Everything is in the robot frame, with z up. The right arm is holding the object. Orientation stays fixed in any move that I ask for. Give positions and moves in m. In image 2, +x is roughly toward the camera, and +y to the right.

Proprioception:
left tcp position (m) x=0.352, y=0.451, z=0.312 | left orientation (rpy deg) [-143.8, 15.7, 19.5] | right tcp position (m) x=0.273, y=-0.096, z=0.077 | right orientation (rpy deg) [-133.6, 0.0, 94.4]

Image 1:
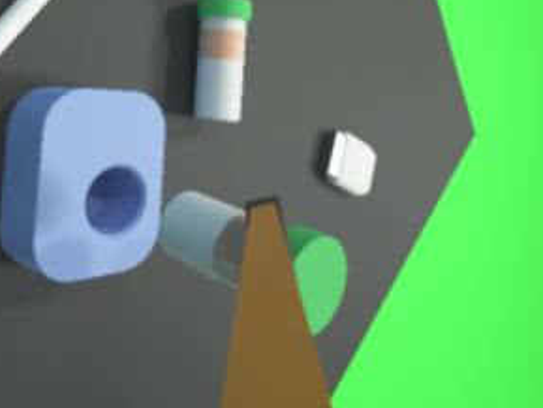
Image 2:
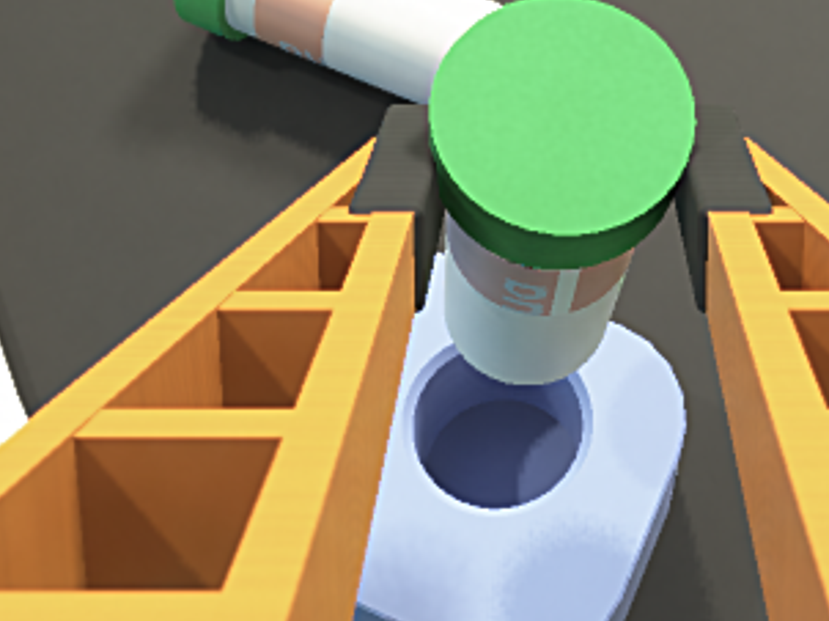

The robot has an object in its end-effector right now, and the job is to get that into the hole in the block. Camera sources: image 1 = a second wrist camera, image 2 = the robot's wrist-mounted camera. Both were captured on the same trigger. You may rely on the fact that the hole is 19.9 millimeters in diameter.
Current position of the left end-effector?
x=0.352, y=0.451, z=0.312
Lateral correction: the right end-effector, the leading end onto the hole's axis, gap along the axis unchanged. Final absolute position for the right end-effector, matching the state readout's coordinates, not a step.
x=0.277, y=-0.100, z=0.077
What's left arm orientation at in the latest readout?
[-143.8, 15.7, 19.5]
